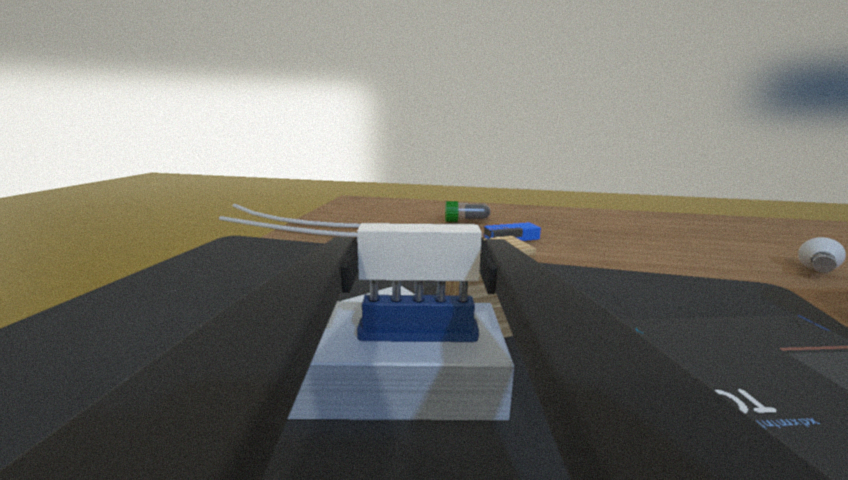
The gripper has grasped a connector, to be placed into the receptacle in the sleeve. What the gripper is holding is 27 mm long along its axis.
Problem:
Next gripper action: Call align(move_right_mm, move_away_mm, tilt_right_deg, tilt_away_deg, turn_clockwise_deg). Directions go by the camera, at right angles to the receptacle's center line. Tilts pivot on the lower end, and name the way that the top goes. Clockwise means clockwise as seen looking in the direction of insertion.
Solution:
align(-0.1, 0.2, 0, 0, 0)
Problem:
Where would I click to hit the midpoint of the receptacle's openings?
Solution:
(418, 299)
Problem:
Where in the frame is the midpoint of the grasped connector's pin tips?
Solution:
(418, 299)
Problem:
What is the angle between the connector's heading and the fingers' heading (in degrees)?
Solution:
90°
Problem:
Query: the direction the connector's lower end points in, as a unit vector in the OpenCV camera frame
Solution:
[-0.01, 0.95, 0.30]
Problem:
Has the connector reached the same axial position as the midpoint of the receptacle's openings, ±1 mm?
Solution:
yes
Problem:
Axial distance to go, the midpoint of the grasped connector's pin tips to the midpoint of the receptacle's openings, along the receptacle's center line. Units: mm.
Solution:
0.2 mm
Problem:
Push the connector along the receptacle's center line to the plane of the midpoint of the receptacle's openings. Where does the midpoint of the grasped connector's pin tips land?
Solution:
(418, 299)
